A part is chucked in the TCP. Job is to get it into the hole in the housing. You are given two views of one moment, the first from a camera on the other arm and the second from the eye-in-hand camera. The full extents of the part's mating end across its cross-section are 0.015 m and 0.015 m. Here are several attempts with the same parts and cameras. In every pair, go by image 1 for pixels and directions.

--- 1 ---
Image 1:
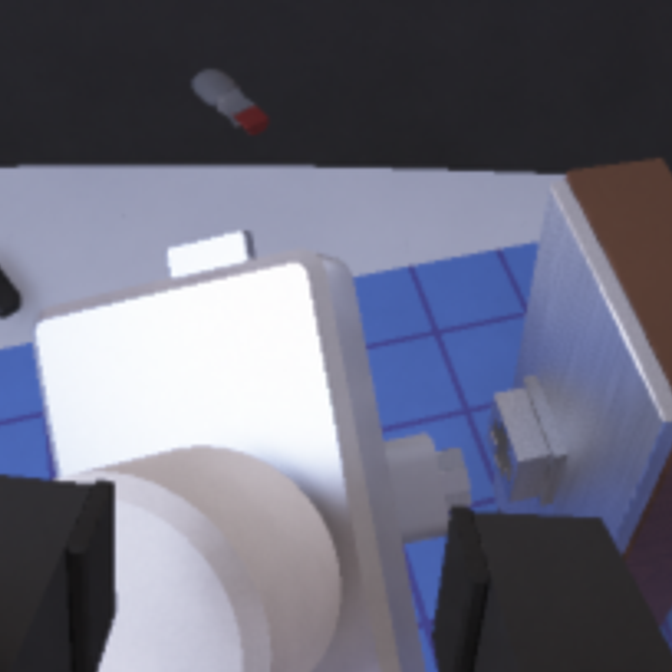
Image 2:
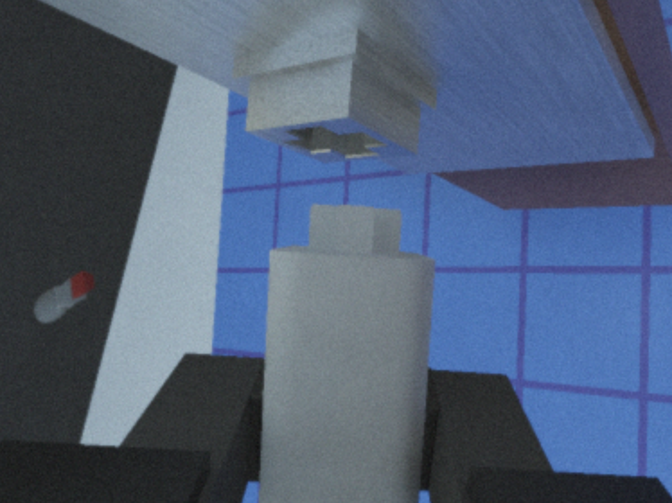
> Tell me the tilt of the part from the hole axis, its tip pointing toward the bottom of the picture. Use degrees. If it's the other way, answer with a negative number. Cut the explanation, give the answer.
0

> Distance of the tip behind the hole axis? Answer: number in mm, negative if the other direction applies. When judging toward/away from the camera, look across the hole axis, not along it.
-1.3

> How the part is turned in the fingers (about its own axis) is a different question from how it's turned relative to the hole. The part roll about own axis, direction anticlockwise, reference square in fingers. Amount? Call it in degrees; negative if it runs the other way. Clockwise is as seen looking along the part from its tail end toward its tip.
0

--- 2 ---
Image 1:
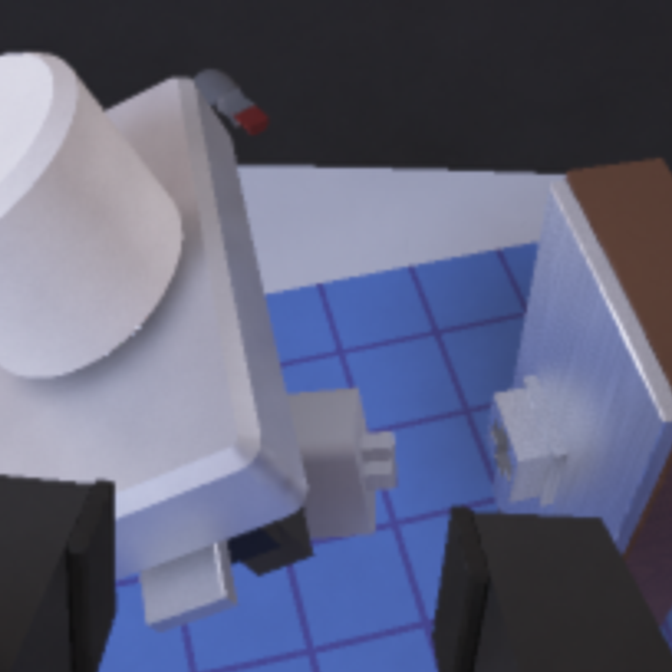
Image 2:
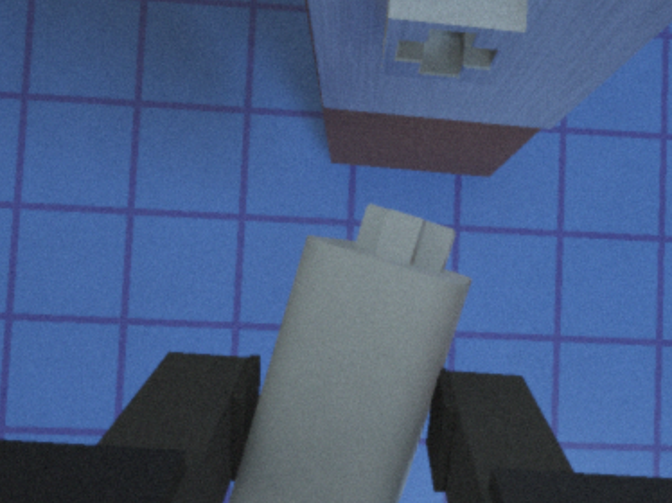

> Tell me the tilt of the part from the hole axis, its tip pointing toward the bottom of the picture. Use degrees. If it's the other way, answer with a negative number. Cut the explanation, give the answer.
+6

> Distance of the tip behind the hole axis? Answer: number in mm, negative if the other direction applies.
+2.2

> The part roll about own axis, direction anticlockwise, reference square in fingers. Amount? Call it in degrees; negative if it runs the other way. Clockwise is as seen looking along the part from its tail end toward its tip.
+15

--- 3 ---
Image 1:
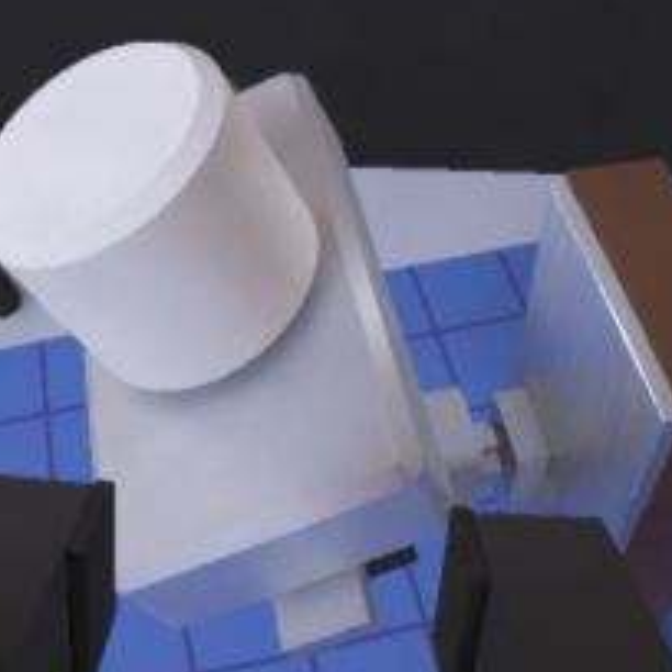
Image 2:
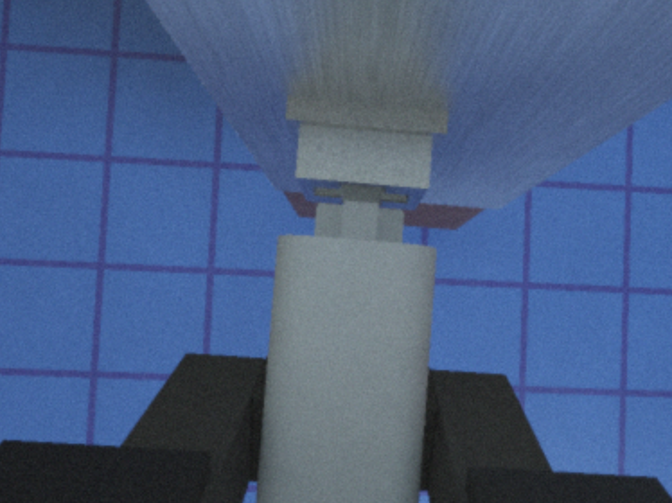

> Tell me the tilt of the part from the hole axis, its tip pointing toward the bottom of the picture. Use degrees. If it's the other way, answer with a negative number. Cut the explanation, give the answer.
0

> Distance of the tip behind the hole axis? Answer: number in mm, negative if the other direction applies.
0.0

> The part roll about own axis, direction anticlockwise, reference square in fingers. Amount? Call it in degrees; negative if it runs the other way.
0

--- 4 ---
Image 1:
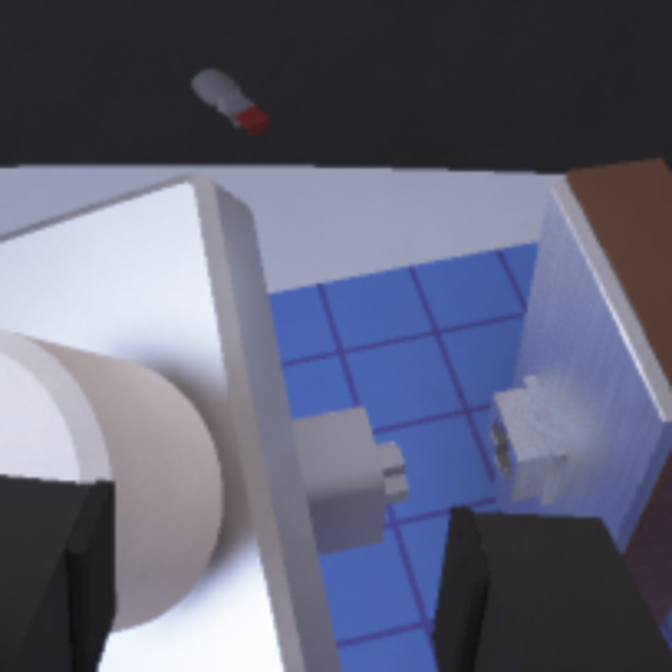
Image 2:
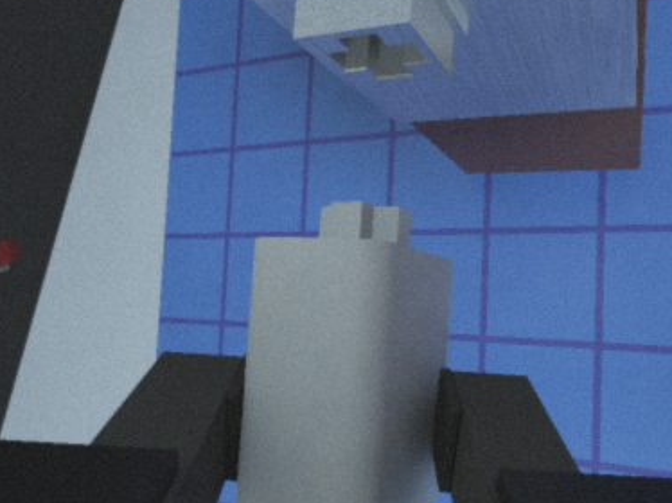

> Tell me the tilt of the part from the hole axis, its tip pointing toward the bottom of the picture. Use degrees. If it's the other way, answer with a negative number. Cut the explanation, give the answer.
0

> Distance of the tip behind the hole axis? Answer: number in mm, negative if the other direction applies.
+0.6

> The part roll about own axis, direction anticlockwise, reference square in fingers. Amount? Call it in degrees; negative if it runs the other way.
+27

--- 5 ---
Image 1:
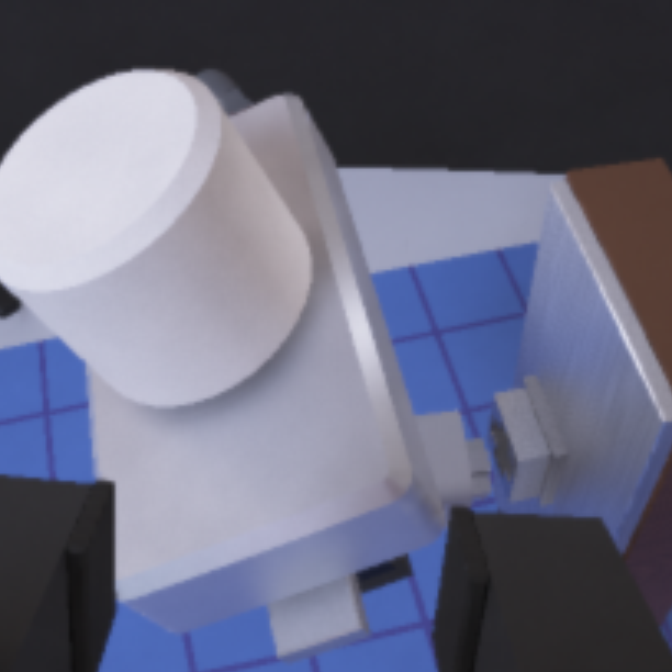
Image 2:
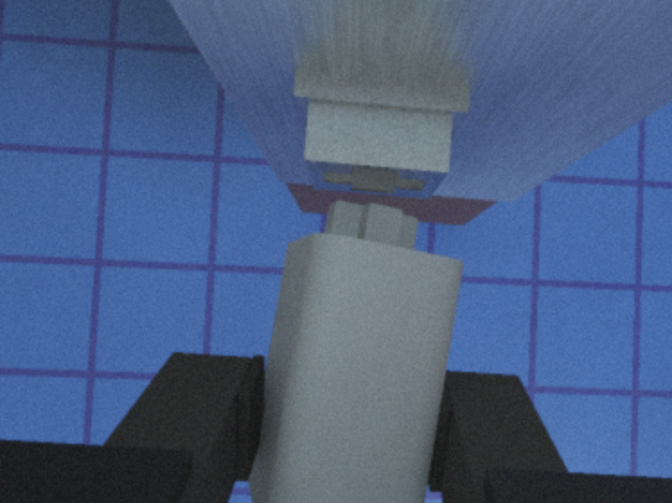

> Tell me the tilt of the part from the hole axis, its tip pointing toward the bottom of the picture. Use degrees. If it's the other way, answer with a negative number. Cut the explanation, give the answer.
+5

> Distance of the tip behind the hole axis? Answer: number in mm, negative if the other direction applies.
+6.0

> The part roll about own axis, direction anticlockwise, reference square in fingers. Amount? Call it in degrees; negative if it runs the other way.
-15

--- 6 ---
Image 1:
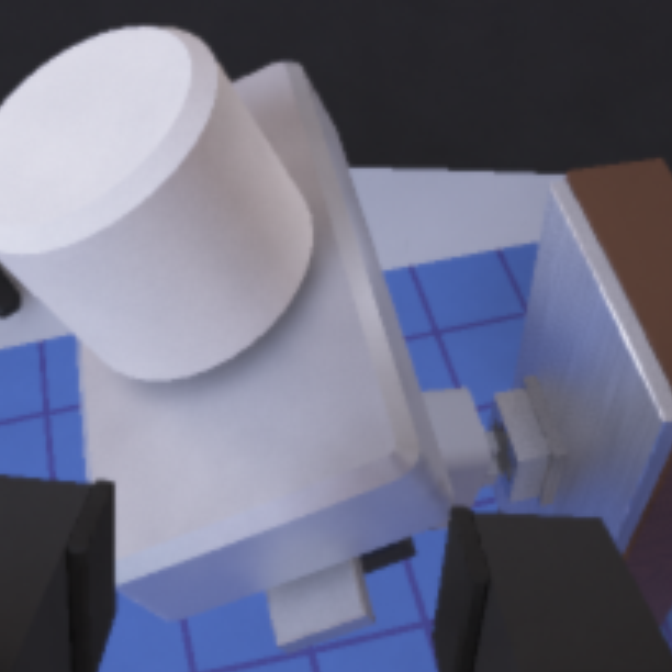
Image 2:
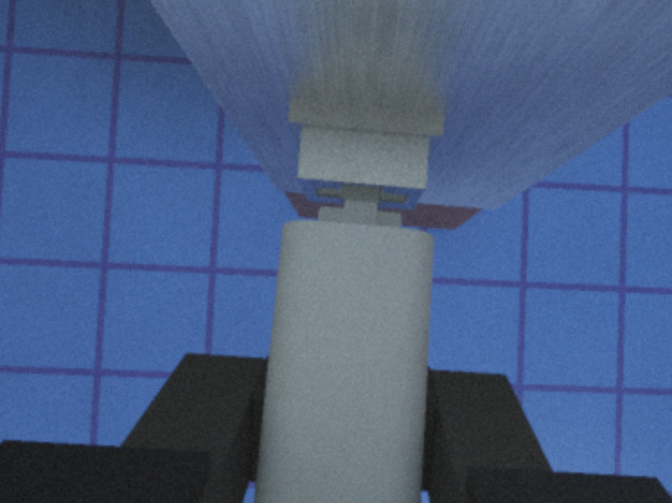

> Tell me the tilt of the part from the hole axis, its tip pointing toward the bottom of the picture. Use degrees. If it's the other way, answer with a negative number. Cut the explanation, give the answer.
+4

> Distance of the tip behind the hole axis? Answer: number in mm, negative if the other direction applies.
+1.5

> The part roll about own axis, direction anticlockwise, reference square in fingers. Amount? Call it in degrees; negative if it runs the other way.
0
